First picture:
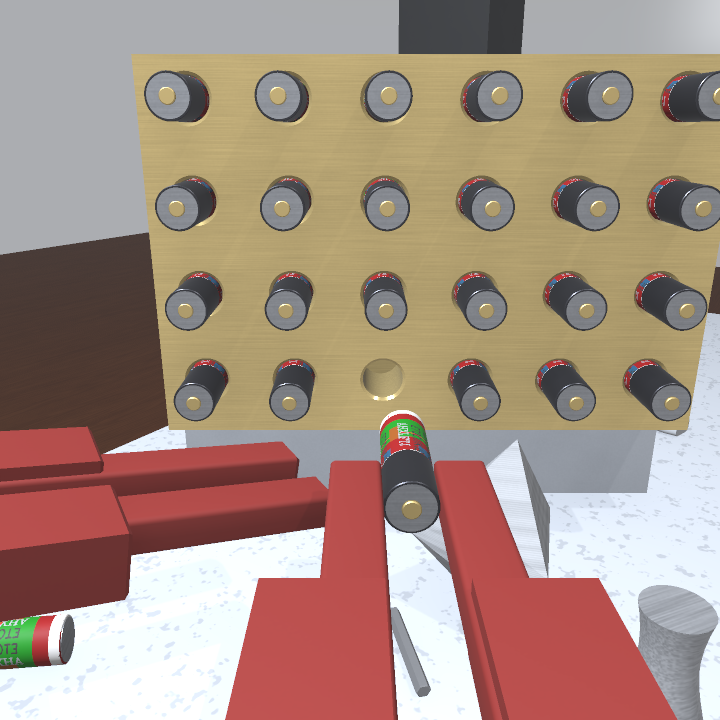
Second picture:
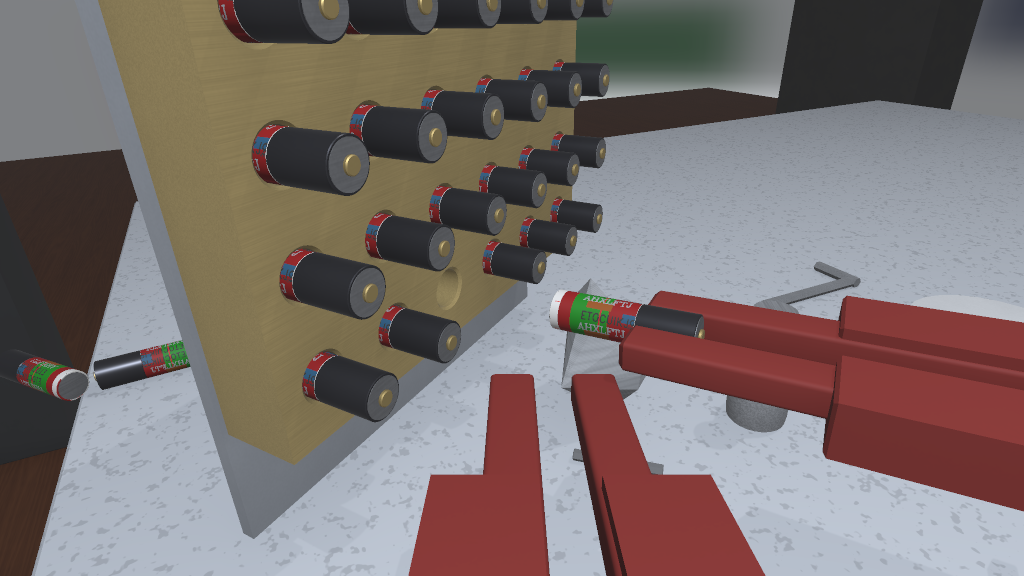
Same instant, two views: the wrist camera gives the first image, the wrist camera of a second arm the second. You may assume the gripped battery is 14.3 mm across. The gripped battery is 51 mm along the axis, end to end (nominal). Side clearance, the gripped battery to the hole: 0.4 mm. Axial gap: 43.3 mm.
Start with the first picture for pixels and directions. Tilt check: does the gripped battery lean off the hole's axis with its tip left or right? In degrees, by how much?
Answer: 0.4° right

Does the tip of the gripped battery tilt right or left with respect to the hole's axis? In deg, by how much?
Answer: 0.4° right

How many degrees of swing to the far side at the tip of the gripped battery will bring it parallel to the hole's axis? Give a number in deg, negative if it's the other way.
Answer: -2.7

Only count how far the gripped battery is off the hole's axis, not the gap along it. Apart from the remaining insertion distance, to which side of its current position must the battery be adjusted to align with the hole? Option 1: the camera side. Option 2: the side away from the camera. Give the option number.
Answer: 1

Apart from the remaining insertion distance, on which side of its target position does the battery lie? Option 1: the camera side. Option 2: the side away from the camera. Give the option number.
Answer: 2
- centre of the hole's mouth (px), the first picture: (382, 379)
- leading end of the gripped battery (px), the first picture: (402, 430)
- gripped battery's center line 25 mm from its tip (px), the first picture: (406, 464)
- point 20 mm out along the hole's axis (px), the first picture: (384, 400)
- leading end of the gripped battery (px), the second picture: (557, 308)
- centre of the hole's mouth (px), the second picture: (449, 288)
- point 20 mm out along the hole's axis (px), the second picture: (494, 299)
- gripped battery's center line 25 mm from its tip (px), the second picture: (623, 321)
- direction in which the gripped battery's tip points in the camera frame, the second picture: [-0.87, -0.16, 0.47]
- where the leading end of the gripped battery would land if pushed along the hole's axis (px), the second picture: (456, 285)
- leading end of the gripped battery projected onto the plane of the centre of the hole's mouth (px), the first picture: (395, 381)
